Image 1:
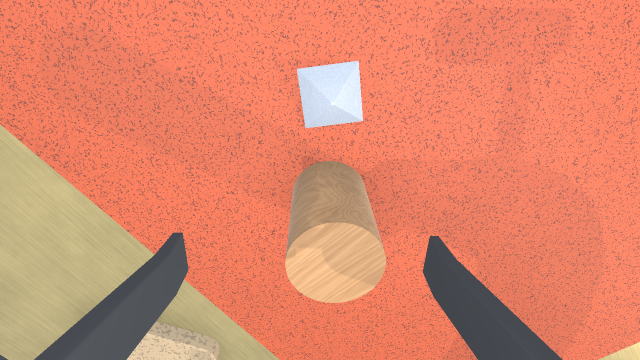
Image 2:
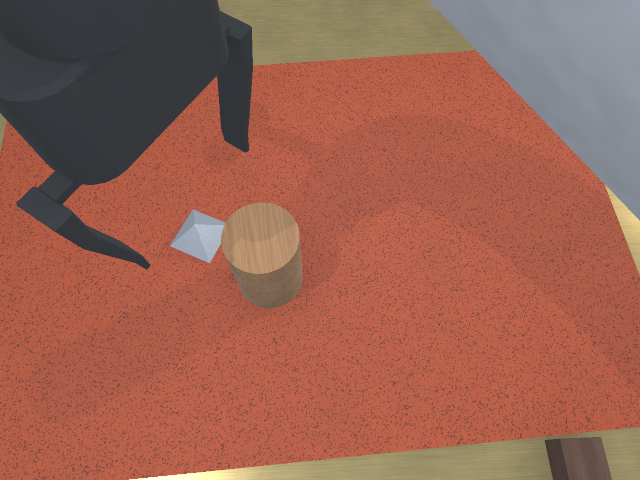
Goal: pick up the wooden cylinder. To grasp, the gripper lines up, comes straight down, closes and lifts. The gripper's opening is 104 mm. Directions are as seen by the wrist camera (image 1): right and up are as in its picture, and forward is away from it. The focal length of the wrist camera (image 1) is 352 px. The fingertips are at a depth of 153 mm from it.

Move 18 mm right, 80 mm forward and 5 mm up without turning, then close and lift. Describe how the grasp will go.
It's held firmly, and lifts cleanly.

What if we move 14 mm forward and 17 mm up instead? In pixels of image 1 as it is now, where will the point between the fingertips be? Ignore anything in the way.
(308, 210)

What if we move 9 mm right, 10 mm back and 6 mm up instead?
(328, 243)

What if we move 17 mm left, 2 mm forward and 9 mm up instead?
(269, 231)

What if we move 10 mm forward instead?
(308, 249)
